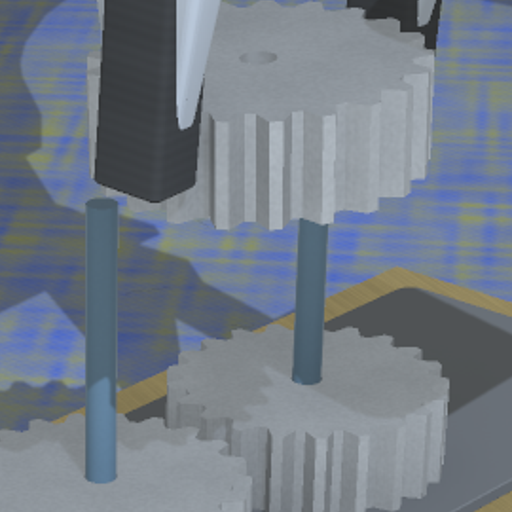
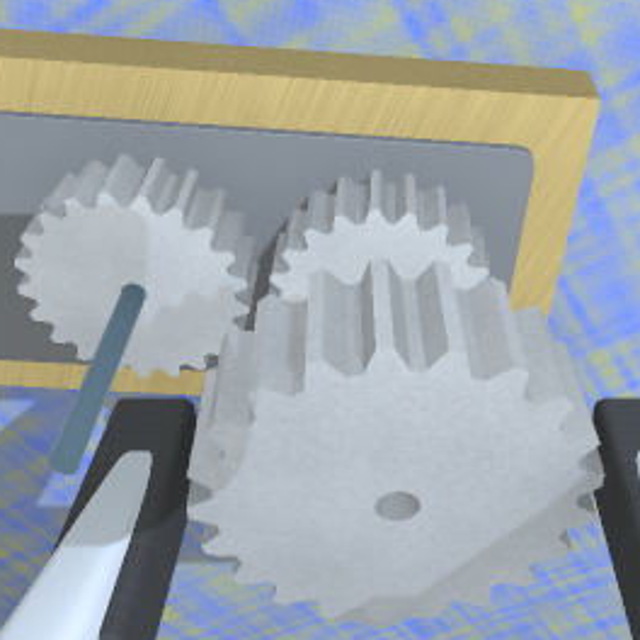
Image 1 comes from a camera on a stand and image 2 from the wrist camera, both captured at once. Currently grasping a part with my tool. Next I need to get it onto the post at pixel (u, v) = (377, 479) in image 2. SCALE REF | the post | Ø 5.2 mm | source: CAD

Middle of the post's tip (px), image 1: (101, 203)
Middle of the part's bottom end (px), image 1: (258, 161)
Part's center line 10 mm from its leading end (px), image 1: (258, 97)
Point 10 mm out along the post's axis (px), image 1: (102, 143)
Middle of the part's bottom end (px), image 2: (390, 411)
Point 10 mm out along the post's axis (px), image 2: (375, 527)
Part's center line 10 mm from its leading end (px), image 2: (394, 467)
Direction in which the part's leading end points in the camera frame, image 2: [-0.06, -0.62, 0.78]
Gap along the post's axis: 15 mm
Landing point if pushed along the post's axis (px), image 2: (391, 341)
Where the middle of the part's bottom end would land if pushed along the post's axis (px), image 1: (255, 253)

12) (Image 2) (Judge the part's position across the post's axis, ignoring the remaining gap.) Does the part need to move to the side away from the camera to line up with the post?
Yes

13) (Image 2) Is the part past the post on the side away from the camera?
No

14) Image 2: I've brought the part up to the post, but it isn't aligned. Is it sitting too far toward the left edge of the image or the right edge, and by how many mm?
The right edge, 2 mm

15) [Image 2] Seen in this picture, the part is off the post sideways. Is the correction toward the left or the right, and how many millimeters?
Toward the left, 2 mm

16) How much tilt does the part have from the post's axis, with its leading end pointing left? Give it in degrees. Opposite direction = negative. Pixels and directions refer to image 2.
3

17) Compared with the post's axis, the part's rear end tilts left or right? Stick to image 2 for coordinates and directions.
Right

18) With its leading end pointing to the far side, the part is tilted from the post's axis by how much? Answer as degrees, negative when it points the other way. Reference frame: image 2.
0

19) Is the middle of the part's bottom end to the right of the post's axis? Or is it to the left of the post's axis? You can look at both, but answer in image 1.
Right

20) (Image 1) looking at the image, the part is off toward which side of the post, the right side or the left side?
the right side
